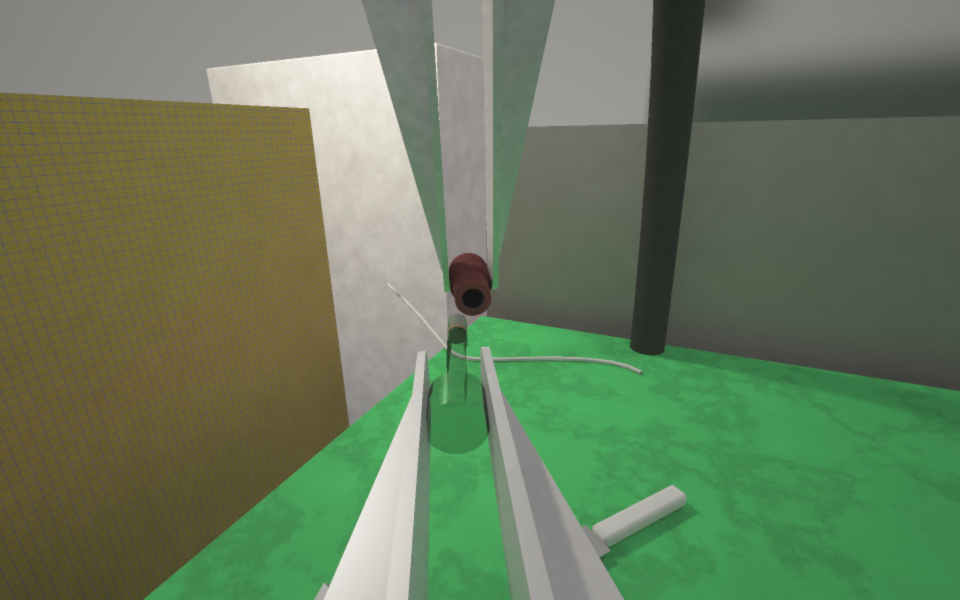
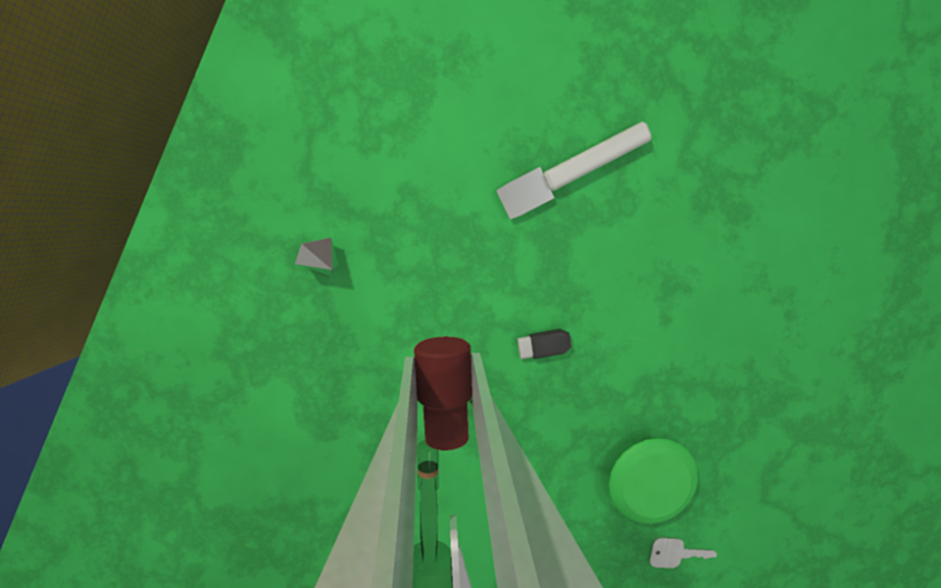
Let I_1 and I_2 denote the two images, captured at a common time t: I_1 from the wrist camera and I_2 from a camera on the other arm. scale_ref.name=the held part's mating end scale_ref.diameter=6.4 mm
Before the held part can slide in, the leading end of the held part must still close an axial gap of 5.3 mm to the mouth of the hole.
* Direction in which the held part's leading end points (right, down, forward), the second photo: [0.00, -0.97, -0.24]
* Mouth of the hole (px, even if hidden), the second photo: [446, 438]
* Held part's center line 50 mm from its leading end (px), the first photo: [456, 418]
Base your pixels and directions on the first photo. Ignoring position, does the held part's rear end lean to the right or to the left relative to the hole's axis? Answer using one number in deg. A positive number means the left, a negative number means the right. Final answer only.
2.4
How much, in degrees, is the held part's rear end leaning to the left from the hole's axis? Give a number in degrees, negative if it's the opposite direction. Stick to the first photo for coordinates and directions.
2.4
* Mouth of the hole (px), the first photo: [473, 299]
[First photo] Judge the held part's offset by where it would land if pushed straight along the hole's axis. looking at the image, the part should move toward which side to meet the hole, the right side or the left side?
the right side
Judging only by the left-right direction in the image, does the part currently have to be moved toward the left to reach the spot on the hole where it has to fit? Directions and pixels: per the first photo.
No
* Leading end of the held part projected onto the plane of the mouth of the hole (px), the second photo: [426, 429]
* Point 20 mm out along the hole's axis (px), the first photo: [477, 325]
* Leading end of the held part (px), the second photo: [427, 445]
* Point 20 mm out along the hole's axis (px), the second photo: [450, 498]
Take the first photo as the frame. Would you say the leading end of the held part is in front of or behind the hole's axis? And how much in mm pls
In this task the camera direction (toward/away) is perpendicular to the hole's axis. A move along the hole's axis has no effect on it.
Behind, 5 mm
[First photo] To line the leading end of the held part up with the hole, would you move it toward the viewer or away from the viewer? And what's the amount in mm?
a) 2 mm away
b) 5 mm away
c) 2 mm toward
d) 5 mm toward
d
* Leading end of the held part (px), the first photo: [457, 322]
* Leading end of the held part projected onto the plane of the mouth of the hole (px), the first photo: [456, 315]
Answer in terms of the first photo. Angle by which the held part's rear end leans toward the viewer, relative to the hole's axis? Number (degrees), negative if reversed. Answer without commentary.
-0.8
